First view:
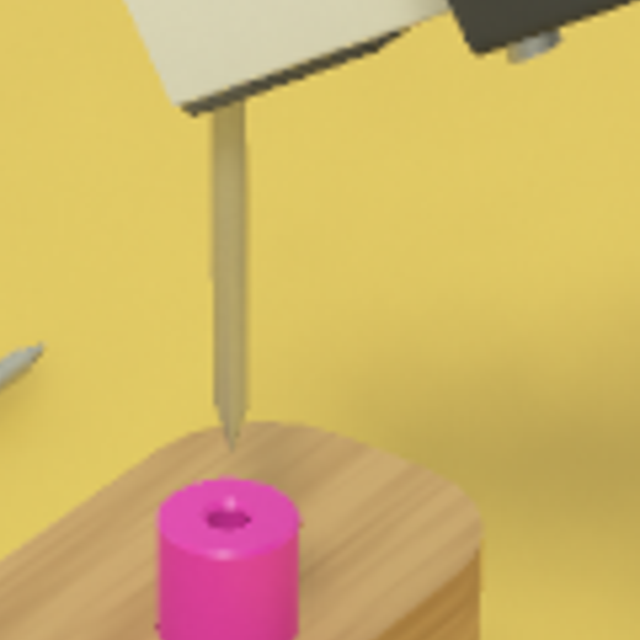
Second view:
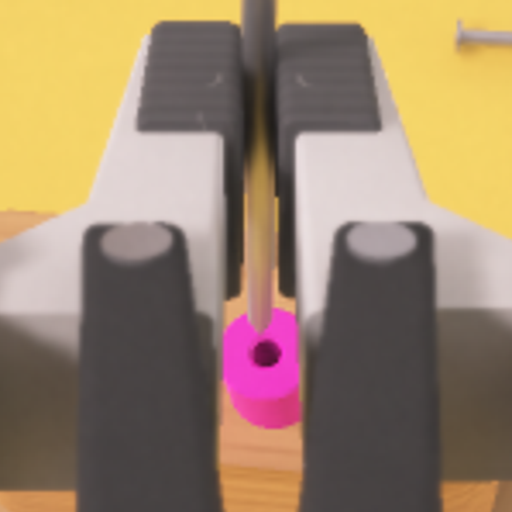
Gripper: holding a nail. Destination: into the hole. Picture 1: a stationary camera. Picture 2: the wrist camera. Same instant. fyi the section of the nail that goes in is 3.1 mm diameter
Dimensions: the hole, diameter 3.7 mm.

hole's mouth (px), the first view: [228, 514]
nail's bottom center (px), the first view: [231, 449]
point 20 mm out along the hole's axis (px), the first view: [230, 316]
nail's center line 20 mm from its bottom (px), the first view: [229, 235]
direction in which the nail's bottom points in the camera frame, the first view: [-0.01, 0.93, 0.36]
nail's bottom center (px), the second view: [260, 333]
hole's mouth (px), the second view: [266, 351]
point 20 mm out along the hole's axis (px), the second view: [247, 286]
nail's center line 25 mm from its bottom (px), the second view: [260, 225]
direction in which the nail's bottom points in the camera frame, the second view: [-0.07, 0.53, 0.85]
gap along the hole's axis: 6.7 mm
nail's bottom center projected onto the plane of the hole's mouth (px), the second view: [266, 353]
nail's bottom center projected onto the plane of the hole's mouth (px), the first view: [231, 515]

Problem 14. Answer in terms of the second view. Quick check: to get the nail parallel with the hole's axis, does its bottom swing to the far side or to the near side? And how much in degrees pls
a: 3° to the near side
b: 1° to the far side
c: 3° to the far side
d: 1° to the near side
c

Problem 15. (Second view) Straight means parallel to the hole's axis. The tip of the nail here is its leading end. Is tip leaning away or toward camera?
toward

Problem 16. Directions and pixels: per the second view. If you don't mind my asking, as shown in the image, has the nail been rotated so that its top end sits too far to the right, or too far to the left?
Its top end sits 7° too far to the right.
